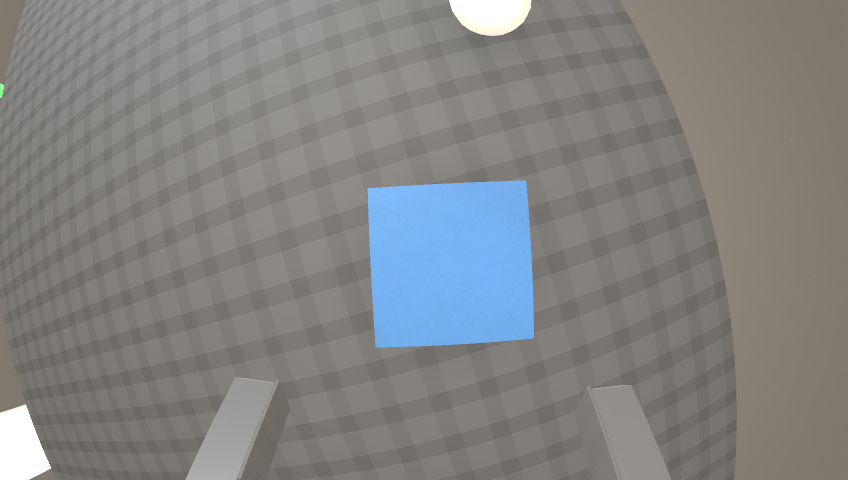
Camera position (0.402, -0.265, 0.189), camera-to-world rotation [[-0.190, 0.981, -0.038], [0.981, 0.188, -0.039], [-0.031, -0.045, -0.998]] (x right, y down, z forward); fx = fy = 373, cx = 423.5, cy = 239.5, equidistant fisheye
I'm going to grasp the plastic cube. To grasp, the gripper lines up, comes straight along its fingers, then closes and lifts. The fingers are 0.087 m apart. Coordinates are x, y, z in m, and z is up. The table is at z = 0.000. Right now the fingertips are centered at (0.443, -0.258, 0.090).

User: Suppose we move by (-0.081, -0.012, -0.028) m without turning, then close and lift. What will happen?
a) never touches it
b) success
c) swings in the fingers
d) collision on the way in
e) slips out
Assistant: a

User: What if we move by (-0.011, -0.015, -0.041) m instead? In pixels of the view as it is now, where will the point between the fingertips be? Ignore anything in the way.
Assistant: (400, 330)

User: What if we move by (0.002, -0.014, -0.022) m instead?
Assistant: (392, 378)
